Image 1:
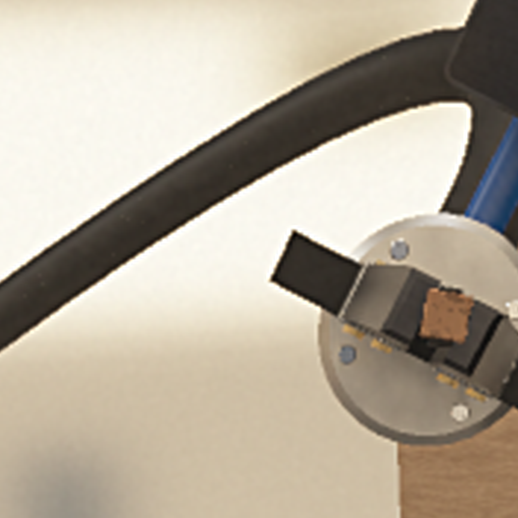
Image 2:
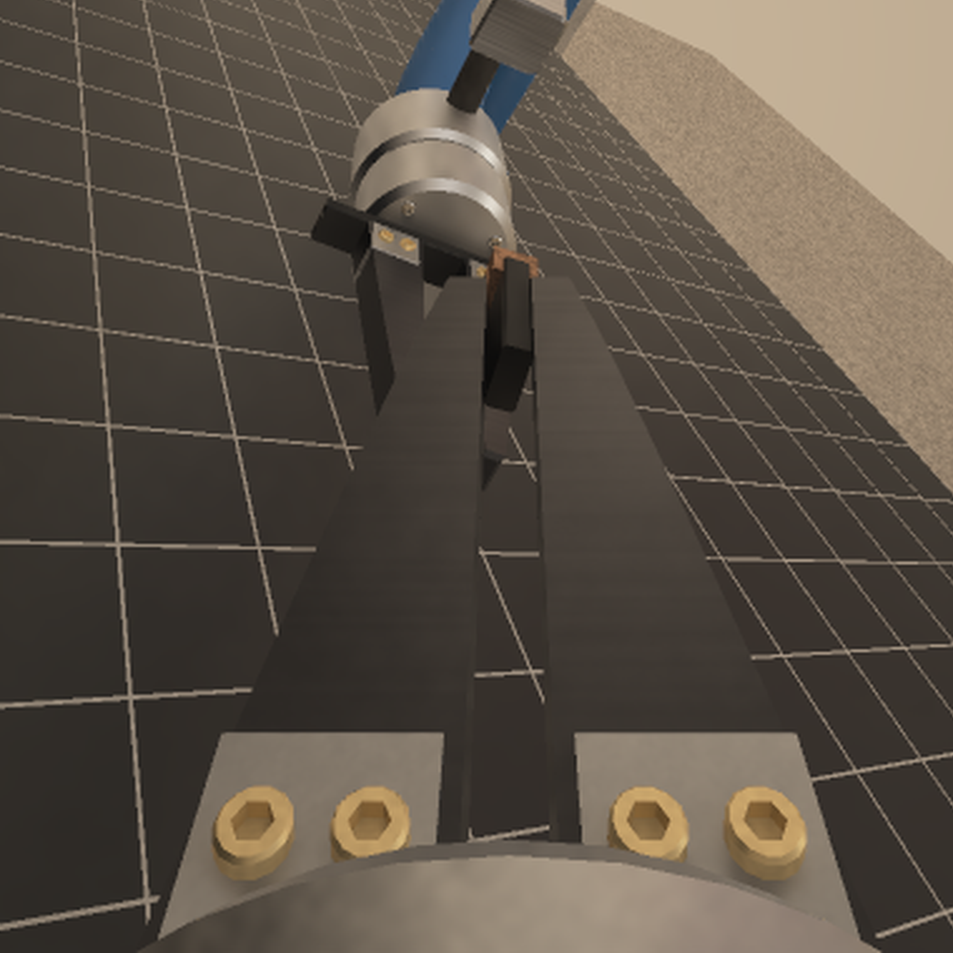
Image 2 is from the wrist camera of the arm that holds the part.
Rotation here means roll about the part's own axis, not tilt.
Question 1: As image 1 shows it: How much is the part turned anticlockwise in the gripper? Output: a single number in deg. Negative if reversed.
17.1

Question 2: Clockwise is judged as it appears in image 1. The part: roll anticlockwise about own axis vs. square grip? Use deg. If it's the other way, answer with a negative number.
17.1

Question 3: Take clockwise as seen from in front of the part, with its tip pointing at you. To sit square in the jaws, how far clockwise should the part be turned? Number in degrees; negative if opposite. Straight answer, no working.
17.1

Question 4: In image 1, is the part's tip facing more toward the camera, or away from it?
Toward

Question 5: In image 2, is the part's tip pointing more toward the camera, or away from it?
Away
